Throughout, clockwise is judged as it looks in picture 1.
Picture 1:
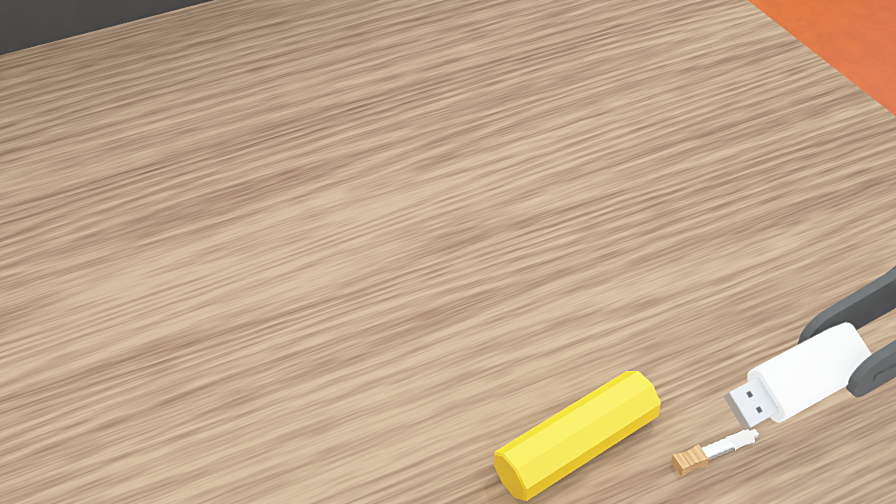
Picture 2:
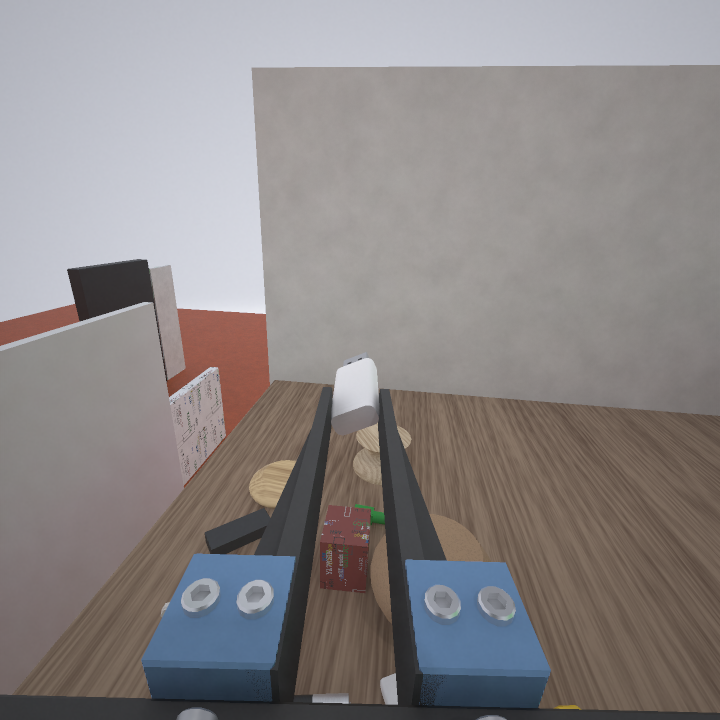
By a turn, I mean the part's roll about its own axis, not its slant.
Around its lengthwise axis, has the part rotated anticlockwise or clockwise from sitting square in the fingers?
clockwise
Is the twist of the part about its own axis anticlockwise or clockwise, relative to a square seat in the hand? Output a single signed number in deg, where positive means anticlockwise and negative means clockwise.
-25
